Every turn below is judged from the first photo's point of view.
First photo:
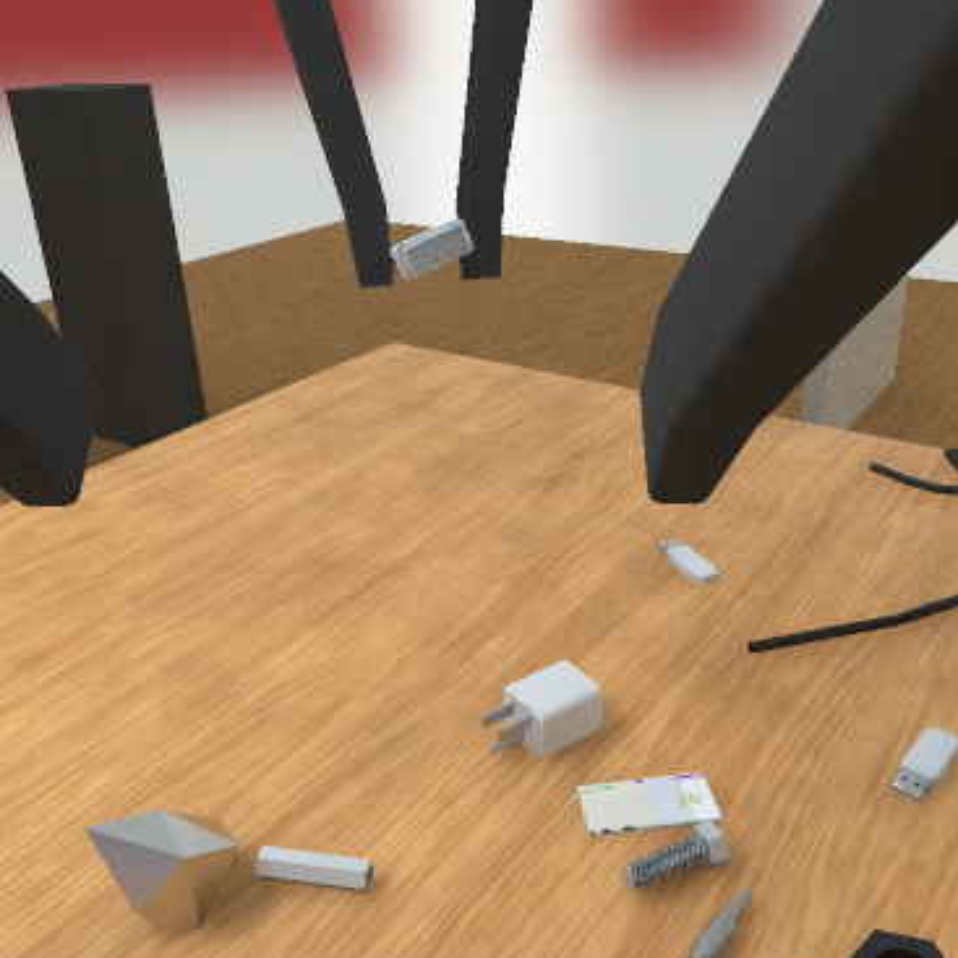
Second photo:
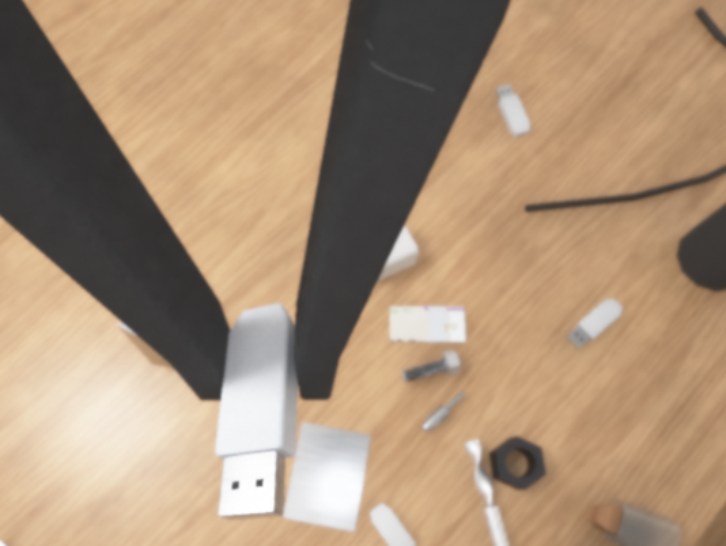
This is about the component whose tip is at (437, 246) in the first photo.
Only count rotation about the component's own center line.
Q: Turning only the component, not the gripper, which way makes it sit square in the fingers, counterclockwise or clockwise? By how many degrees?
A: clockwise, 20°

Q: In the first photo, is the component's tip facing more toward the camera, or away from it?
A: toward

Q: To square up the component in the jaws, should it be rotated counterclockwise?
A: no
